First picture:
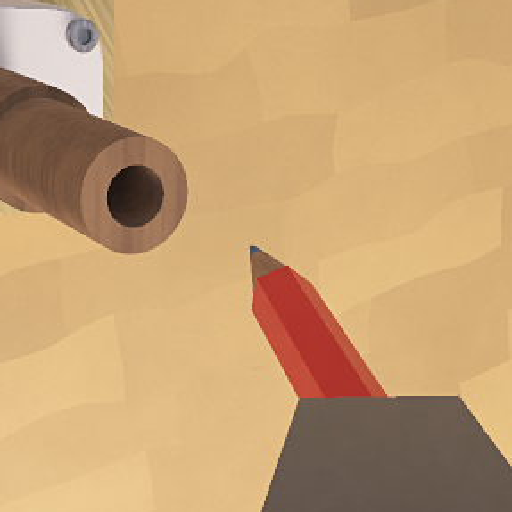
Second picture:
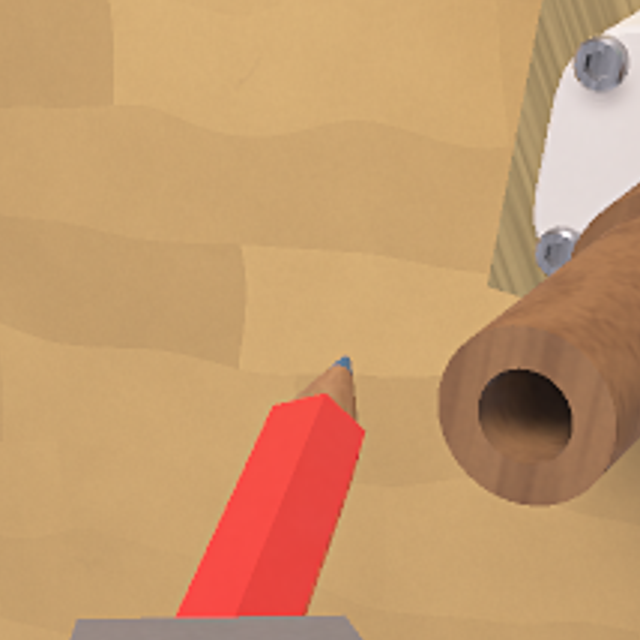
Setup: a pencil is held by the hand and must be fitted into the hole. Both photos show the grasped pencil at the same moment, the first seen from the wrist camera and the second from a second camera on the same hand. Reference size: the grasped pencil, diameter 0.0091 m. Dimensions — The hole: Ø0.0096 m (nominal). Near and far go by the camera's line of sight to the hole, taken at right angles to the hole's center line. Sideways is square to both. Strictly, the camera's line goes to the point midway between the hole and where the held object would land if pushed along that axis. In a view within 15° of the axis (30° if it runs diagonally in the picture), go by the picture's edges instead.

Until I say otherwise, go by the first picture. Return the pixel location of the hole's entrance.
(135, 196)
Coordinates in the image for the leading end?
(252, 247)
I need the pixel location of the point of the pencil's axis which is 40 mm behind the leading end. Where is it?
(317, 356)
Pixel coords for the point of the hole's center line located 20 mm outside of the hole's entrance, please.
(199, 227)
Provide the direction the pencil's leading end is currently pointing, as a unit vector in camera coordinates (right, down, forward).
[-0.25, -0.46, 0.85]
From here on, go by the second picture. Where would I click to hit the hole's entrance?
(524, 417)
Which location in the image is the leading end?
(345, 360)
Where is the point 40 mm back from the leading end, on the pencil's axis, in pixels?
(271, 547)
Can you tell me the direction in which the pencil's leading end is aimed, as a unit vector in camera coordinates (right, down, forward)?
[0.23, -0.47, 0.85]
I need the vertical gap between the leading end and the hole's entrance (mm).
12.4 mm
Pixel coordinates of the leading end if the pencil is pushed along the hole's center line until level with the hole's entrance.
(406, 316)
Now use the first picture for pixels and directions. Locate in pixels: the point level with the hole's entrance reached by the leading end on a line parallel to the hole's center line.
(211, 228)
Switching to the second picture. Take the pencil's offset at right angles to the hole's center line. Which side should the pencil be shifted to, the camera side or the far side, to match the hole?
The camera side, 3.3 mm.
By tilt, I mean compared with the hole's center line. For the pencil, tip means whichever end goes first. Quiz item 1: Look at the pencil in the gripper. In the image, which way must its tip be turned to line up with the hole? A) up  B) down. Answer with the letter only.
B
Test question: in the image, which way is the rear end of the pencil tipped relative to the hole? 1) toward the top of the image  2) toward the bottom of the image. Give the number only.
2
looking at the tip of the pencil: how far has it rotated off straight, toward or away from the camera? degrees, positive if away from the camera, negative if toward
+15°
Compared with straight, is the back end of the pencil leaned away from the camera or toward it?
Toward the camera
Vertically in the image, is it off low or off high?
High
